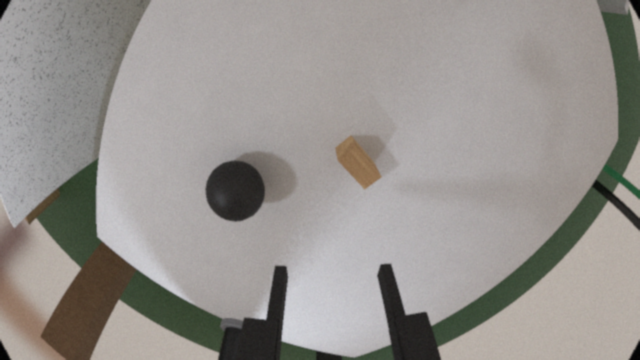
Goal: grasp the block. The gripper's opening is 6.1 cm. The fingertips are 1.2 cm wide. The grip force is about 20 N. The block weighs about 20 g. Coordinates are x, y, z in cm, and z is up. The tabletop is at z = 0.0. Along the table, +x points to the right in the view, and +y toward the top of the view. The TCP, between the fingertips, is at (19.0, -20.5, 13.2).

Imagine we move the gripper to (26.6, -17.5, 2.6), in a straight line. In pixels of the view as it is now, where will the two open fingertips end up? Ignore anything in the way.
(373, 161) and (427, 162)

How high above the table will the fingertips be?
2.6 cm

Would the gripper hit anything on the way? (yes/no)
yes

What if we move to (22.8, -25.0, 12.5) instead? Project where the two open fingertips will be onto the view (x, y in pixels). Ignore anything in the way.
(340, 294) and (408, 288)

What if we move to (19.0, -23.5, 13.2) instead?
(291, 292) and (371, 291)
